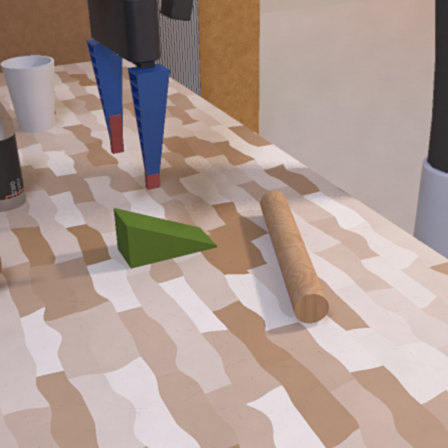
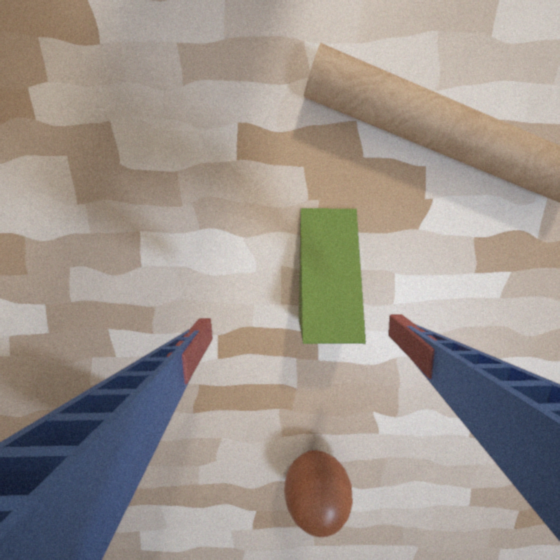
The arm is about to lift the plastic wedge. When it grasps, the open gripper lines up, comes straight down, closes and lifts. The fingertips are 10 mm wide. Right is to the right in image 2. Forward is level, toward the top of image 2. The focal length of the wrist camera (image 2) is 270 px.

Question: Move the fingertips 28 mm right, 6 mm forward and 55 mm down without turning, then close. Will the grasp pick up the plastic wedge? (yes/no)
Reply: yes

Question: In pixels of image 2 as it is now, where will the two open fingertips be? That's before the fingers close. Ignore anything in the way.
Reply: (267, 292) and (397, 290)
